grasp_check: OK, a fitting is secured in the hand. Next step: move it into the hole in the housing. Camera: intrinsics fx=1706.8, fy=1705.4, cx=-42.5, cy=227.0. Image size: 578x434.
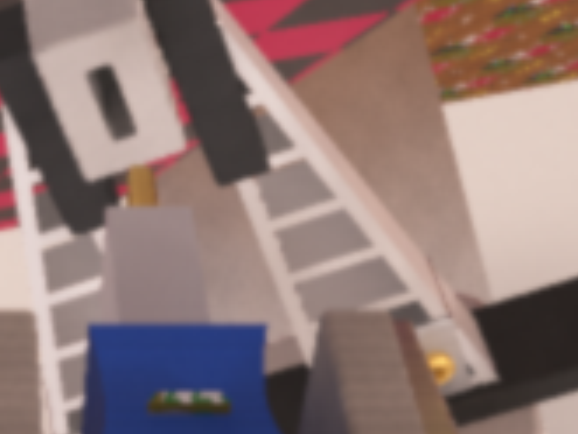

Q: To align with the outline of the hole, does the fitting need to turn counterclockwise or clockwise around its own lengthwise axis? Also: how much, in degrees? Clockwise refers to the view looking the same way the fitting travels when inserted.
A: counterclockwise, 20.7°
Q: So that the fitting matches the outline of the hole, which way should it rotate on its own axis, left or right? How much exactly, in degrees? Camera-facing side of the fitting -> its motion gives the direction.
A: left, 20.7°
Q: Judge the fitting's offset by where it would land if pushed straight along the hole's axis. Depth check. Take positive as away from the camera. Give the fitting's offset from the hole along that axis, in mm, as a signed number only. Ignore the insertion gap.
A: +3.6
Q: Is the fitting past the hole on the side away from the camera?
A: Yes
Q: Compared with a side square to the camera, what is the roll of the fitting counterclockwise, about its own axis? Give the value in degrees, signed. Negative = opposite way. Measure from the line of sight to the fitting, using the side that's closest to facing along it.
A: -9.6
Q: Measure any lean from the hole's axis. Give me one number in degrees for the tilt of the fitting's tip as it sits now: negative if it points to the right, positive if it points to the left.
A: -3.0°
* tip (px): (136, 191)
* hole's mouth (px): (111, 103)
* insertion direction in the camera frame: [-0.06, -0.64, 0.76]
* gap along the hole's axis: 11.3 mm
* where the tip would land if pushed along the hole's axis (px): (122, 127)
